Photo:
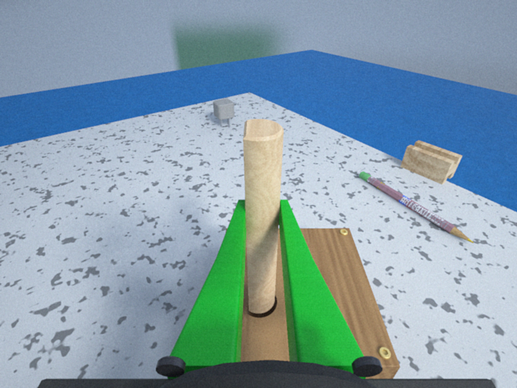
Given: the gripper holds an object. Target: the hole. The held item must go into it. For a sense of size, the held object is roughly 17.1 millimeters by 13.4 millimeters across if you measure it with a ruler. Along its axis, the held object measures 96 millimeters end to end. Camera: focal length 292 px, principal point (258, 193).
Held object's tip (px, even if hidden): (258, 299)
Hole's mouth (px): (259, 301)
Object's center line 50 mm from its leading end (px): (258, 229)
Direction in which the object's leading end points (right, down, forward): [0.00, 0.81, 0.59]
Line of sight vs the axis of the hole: 34°
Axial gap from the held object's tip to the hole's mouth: 4.3 mm
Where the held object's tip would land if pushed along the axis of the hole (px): (258, 304)
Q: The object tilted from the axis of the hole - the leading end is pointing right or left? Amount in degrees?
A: 0°
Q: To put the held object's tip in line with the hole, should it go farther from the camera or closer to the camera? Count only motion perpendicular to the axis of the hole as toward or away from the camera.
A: Farther
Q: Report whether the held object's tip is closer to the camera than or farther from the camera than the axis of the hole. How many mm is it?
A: Closer, 2.0 mm
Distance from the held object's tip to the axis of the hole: 2.0 mm
